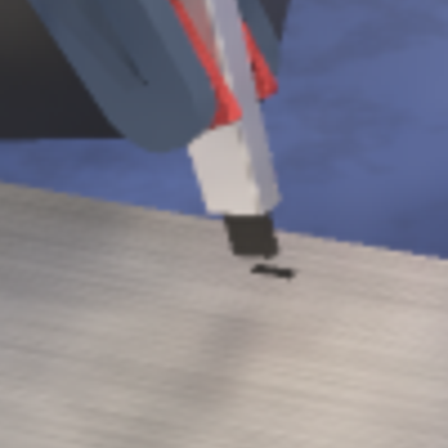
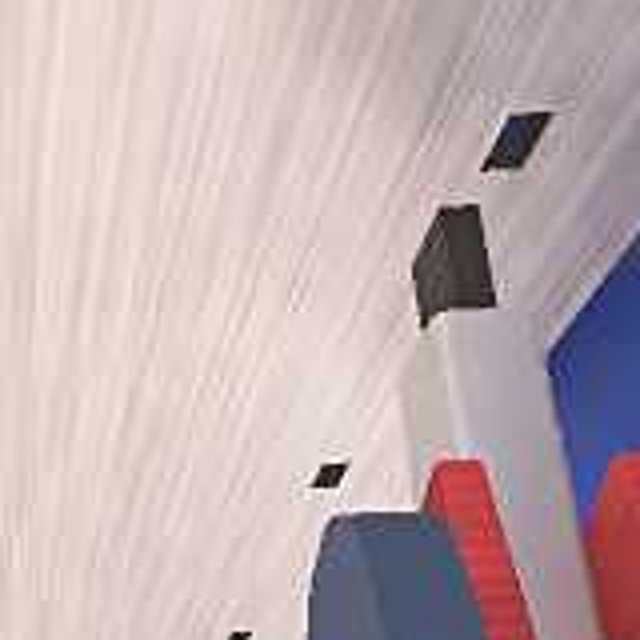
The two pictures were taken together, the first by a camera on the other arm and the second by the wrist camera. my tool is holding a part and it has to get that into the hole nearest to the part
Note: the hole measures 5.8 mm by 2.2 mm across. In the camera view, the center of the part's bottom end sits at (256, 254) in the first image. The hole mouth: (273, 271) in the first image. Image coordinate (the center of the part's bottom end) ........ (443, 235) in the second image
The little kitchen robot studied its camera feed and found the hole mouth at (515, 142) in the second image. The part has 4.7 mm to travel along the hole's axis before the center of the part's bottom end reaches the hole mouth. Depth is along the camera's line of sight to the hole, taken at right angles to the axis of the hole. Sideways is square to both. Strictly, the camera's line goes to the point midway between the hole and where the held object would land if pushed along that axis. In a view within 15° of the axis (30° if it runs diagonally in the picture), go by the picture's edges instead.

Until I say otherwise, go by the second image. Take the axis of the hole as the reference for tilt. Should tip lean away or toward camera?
toward

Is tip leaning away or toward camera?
away

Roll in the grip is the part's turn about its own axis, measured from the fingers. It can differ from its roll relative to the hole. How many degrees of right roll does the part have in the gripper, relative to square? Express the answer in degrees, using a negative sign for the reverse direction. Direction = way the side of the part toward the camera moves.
0

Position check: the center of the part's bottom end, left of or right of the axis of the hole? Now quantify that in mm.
Left, 4.0 mm

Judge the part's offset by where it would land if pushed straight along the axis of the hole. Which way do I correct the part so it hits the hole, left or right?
right
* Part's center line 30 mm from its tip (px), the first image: (196, 22)
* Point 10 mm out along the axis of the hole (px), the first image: (262, 201)
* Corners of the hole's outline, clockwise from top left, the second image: (510, 113), (555, 111), (521, 169), (479, 171)
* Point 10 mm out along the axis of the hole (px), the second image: (537, 323)
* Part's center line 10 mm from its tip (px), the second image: (474, 409)
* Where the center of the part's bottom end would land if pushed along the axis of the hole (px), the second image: (434, 151)
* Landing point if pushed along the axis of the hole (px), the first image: (262, 287)

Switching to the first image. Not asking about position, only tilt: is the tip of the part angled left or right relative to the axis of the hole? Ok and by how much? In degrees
Right, 5°

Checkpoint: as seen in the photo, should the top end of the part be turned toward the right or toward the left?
right

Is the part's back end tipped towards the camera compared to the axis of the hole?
No

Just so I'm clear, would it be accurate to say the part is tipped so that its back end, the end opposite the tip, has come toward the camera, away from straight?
No

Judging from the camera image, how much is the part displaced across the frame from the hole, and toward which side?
1.7 mm toward the left
